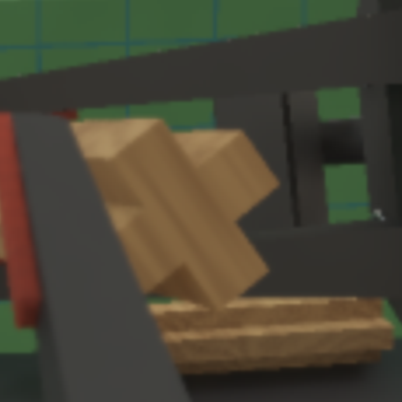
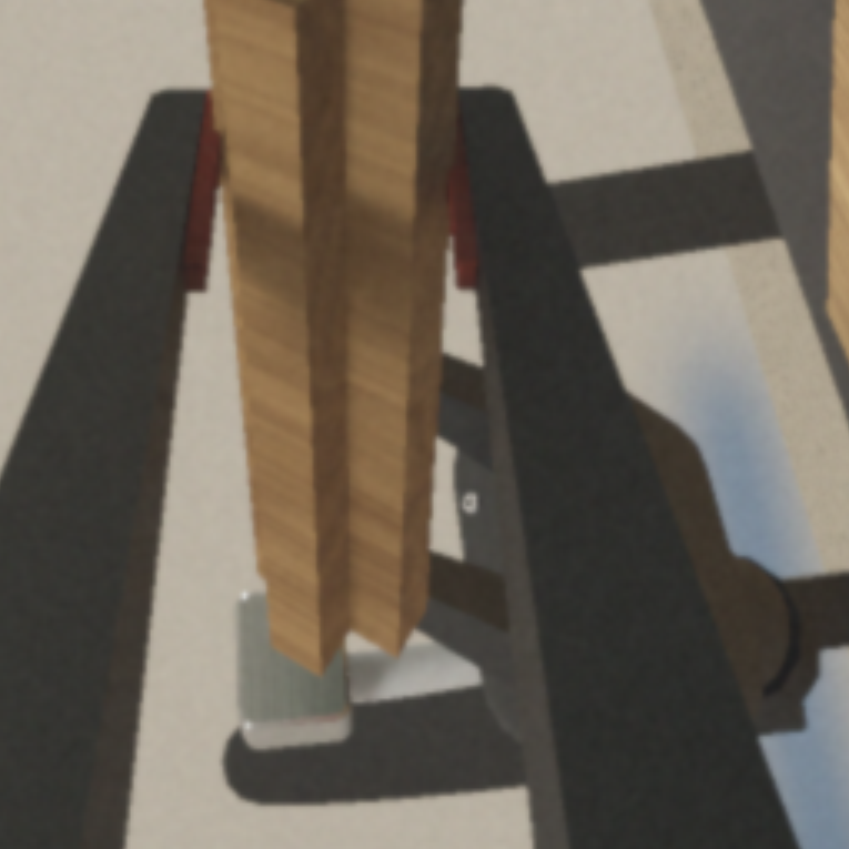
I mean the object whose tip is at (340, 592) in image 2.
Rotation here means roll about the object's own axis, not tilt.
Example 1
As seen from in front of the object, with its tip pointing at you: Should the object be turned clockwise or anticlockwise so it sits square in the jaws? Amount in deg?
32° clockwise

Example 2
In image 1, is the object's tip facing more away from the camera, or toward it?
Toward

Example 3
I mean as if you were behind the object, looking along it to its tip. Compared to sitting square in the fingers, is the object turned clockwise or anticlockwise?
Clockwise

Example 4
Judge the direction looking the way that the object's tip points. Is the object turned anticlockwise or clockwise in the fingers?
Clockwise
